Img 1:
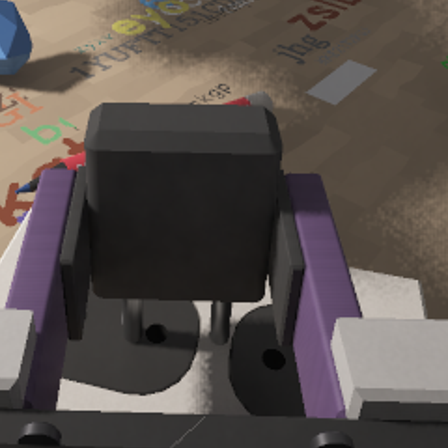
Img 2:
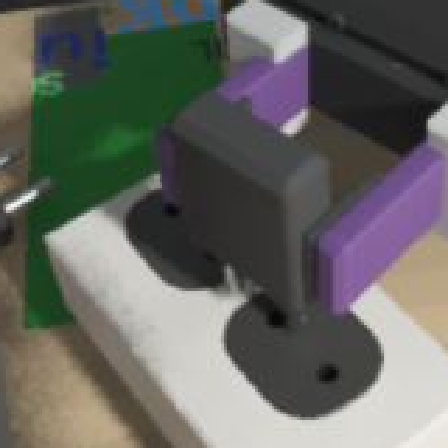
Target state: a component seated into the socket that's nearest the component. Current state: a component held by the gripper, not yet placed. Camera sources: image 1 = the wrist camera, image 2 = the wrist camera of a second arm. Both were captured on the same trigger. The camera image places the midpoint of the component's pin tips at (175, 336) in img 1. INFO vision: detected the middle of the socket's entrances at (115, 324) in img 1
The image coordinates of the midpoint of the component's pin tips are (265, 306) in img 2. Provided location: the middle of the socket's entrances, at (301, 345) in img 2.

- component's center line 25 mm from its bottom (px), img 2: (257, 239)
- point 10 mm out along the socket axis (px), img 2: (299, 319)
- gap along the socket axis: 0.02 cm
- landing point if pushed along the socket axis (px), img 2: (265, 307)
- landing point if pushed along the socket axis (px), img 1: (175, 337)
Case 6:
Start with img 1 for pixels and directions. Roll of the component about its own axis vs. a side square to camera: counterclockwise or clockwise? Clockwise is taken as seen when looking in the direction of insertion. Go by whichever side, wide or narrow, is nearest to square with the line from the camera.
counterclockwise
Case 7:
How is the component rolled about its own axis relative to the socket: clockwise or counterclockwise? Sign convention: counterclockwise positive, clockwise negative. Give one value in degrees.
12
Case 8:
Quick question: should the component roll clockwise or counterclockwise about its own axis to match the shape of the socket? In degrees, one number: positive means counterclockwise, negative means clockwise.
-12
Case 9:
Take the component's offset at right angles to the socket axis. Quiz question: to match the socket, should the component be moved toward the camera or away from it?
Away from it
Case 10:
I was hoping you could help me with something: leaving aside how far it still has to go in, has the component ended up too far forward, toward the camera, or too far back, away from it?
forward
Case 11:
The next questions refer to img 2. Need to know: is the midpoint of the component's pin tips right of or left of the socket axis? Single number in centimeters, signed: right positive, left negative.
-0.74
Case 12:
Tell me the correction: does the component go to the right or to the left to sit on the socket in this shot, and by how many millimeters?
To the right, 7.4 millimeters
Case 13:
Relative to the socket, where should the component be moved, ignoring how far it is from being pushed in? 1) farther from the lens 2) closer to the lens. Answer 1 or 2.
2
